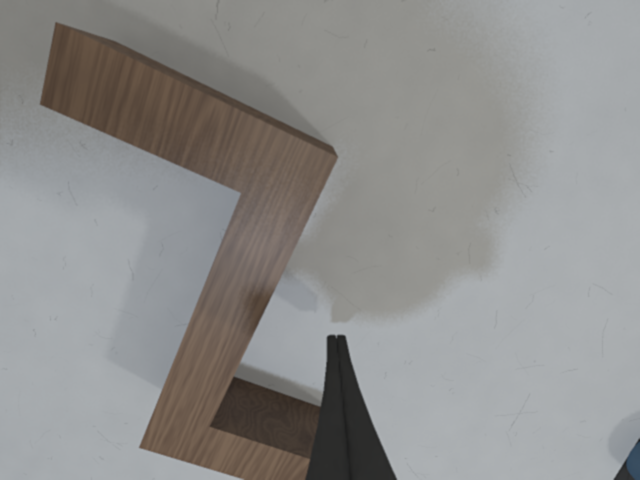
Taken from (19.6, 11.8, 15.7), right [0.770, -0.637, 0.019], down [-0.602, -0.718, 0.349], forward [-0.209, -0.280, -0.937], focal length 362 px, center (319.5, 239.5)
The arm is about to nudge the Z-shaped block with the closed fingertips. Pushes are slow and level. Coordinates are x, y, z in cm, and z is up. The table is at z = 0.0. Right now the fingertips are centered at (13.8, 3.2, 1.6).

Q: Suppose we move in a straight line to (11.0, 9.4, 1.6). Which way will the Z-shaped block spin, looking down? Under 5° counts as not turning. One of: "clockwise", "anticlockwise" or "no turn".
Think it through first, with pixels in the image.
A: The push goes from (336, 341) to (194, 285).
In the image, it goes mostly left.
The center of mass is at (232, 302).
The push's line passes through the center of mass.
Pushing left, through the center of mass, slides it with almost no turn.
Answer: no turn

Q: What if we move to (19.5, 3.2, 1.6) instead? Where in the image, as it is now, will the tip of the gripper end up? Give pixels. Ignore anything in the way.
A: (436, 271)

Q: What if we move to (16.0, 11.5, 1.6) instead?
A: (246, 174)

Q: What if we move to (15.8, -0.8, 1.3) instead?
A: (417, 367)

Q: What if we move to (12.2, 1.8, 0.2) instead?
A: (326, 359)
